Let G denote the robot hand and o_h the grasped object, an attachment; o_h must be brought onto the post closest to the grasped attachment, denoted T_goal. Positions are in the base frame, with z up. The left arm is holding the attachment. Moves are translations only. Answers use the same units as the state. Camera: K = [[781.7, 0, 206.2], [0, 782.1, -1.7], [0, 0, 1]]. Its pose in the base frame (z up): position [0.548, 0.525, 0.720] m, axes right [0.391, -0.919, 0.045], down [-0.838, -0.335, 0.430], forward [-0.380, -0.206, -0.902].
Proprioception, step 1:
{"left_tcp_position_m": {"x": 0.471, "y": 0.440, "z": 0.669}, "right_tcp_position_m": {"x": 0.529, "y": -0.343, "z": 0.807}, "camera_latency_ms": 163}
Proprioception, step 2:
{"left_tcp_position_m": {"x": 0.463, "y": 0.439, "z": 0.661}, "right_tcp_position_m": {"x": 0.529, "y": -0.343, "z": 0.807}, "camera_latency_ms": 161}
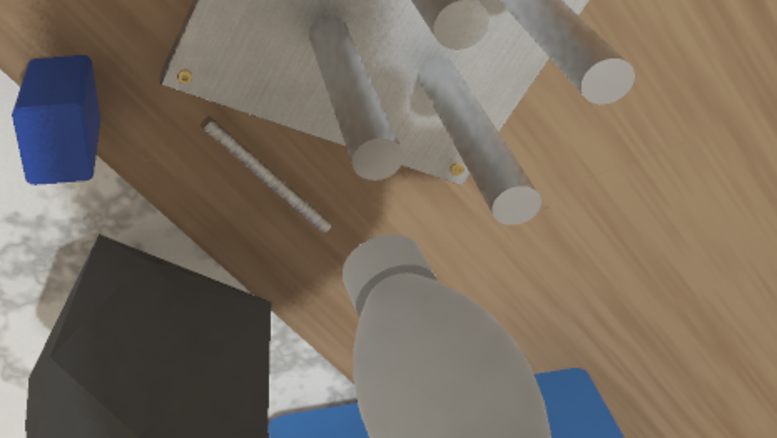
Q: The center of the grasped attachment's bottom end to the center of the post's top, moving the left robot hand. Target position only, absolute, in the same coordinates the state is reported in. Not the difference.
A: {"x": 0.472, "y": 0.439, "z": 0.639}
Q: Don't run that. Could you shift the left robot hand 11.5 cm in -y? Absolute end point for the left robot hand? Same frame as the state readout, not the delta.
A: {"x": 0.463, "y": 0.324, "z": 0.661}
